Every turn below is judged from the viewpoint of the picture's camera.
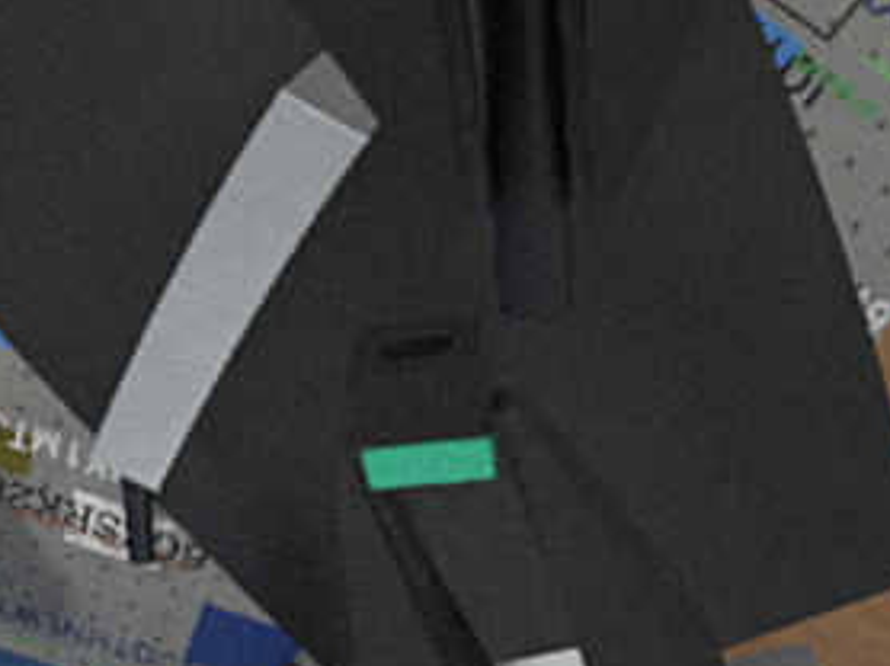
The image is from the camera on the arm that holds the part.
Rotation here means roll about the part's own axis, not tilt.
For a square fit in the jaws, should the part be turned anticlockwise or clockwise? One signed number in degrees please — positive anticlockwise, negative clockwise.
22
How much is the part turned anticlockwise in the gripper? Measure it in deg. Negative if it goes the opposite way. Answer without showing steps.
-22
